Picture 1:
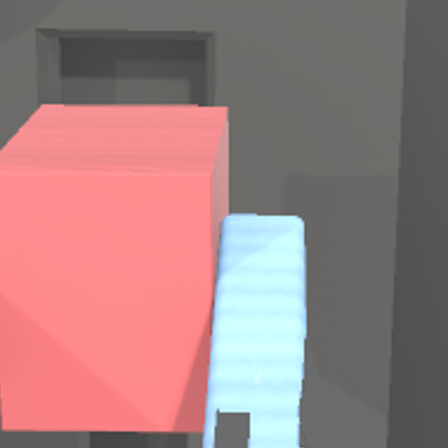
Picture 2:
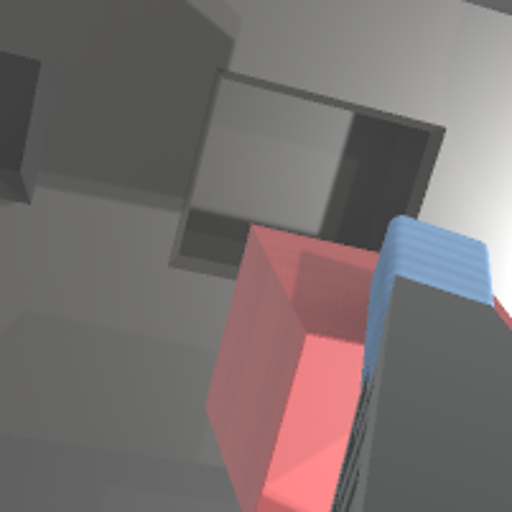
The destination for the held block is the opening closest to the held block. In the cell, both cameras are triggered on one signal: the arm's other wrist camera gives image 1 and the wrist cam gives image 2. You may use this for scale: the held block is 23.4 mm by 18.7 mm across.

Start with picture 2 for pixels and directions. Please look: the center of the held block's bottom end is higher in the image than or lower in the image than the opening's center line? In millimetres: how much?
3.4 mm lower
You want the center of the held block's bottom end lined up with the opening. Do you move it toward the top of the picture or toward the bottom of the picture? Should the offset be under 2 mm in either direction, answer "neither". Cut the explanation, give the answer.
Up
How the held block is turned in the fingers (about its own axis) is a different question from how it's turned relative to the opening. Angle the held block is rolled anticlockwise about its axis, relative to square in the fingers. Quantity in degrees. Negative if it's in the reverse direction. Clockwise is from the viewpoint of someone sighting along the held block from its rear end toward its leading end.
0.6
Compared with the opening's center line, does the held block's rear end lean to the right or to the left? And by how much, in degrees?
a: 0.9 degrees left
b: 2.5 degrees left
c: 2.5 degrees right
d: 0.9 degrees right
b
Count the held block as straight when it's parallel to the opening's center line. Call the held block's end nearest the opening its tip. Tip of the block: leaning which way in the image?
Right
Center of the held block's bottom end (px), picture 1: (138, 216)
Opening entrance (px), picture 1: (127, 138)
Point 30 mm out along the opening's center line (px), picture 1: (91, 195)
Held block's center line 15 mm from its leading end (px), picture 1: (118, 266)
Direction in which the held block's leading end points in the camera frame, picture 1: [0.01, -0.32, 0.95]
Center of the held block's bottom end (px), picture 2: (341, 340)
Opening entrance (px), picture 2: (307, 196)
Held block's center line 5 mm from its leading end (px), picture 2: (353, 361)
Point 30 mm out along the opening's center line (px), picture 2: (384, 309)
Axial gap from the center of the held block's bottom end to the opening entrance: 28.2 mm
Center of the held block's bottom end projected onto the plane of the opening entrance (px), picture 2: (274, 231)
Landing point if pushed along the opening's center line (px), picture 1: (163, 159)
